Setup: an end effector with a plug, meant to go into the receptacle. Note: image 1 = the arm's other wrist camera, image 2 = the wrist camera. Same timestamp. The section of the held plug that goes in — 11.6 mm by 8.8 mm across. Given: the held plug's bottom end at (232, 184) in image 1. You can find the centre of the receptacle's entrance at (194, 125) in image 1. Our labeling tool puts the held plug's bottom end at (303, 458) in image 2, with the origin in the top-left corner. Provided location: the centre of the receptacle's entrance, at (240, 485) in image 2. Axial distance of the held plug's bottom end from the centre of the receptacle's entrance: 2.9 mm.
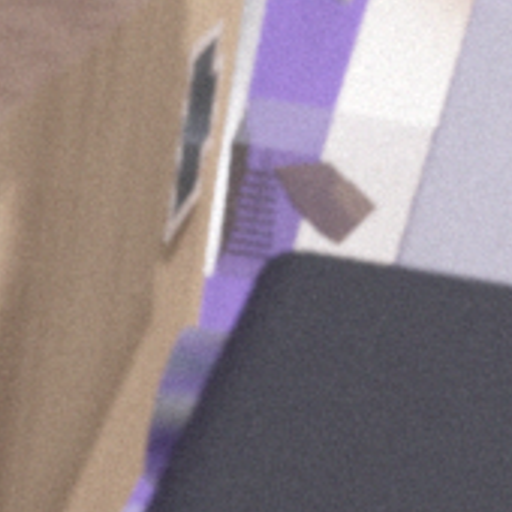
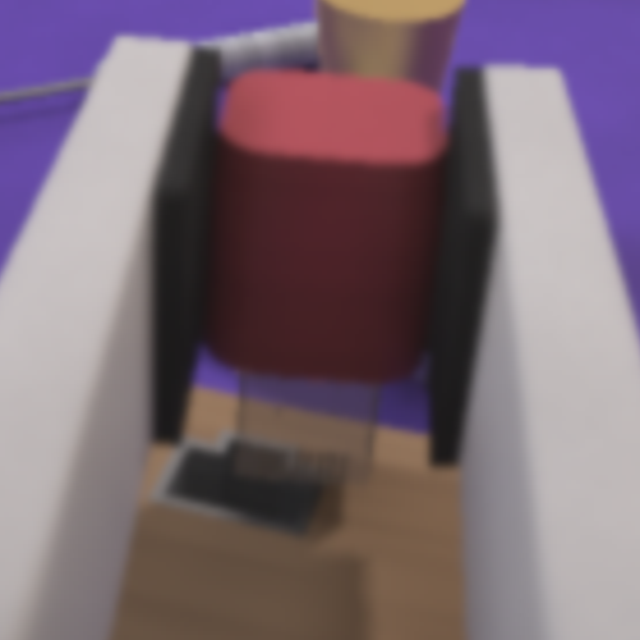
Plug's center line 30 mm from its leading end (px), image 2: (328, 181)
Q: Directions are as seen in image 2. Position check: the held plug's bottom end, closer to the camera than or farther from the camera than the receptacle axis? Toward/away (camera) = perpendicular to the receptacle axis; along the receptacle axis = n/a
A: Farther
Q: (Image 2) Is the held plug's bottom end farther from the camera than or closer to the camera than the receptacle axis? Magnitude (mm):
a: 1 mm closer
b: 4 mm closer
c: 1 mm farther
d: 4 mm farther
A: c
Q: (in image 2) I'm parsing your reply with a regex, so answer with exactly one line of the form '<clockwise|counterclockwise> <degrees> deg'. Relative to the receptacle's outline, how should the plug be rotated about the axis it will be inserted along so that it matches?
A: clockwise 12 deg
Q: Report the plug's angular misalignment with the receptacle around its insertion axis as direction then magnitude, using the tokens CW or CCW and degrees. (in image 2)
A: CCW 12
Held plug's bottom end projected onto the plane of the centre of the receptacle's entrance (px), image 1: (194, 178)
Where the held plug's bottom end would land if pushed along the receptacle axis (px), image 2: (300, 481)
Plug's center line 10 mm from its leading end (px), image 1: (364, 206)
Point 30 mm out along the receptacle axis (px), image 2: (256, 214)
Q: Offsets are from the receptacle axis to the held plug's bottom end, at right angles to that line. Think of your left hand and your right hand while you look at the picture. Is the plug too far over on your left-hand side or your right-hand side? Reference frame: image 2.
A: It's too far over on the right-hand side.
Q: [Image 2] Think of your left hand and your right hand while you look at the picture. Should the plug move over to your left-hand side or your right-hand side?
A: It should move over to the left-hand side.
